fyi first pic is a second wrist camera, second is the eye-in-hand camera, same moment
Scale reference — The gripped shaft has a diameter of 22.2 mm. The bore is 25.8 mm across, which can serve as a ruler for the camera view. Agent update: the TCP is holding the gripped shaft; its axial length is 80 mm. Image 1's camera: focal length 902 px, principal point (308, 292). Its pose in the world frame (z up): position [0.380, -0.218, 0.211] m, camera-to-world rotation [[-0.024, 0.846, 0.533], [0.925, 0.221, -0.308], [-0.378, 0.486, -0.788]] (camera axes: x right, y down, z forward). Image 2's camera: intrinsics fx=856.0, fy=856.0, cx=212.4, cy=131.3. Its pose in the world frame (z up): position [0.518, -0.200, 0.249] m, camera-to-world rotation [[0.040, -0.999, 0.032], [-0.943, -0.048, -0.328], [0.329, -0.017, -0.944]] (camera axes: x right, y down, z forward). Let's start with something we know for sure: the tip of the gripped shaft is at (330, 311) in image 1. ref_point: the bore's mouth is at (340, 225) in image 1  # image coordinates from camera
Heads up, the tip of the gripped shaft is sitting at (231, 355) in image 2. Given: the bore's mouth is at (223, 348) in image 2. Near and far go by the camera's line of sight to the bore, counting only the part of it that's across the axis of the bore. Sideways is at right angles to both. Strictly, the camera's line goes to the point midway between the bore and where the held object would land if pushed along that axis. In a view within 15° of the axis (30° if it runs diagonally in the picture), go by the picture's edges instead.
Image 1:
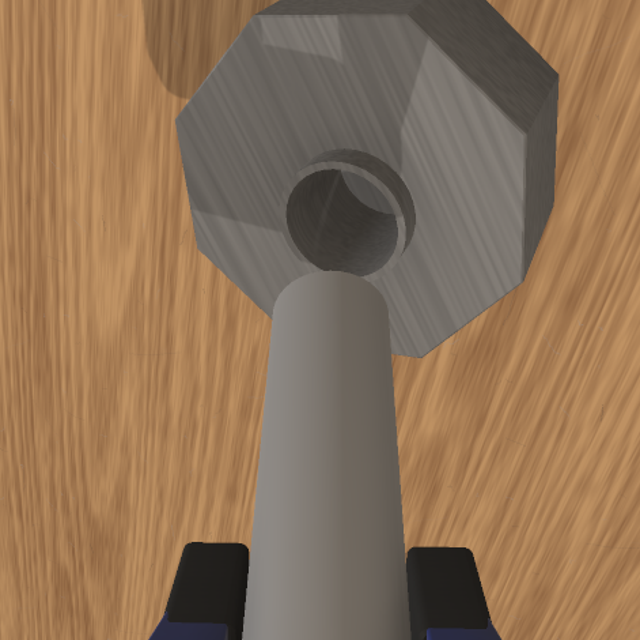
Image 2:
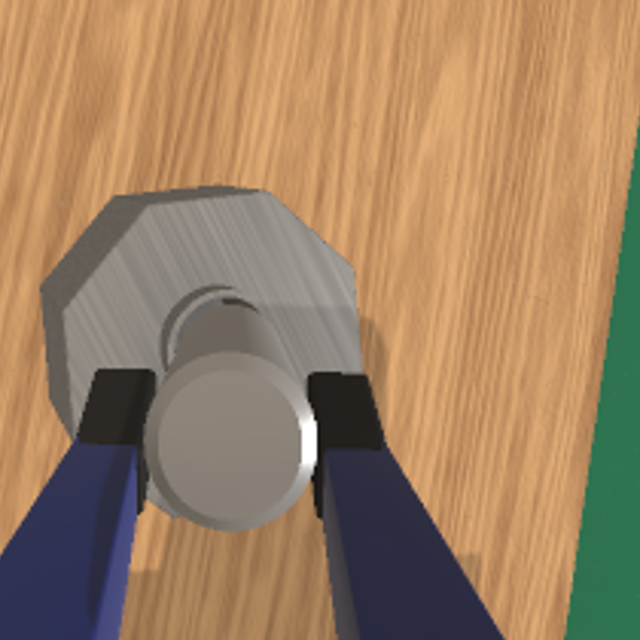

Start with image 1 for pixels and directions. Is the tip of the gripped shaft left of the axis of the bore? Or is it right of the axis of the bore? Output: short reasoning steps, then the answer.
Tip at (330, 311), bore at (340, 225)
Gap along the axis ≈ 26.2 mm
Pushed straight in, it lands at (374, 250)
Its miss has a component of 41.9 px right
Scale that way ≈ 4.63 px/mm
Offset = 41.9 / 4.63 = 9.0 mm
Answer: right
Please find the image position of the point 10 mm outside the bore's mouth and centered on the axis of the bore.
(323, 245)
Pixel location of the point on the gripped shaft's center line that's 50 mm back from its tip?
(328, 519)
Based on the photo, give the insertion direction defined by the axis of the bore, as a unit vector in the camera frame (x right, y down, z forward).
[0.38, -0.49, 0.79]
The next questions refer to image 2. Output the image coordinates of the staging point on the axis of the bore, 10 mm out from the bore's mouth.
(238, 357)
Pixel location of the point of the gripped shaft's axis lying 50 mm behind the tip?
(230, 399)
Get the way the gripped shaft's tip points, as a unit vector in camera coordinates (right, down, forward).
[0.02, 0.12, 0.99]
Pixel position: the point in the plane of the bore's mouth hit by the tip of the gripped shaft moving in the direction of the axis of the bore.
(194, 331)
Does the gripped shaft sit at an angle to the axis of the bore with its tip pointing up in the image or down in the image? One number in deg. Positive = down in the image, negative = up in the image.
6
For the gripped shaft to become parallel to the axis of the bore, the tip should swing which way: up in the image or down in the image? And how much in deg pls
up, 6 deg
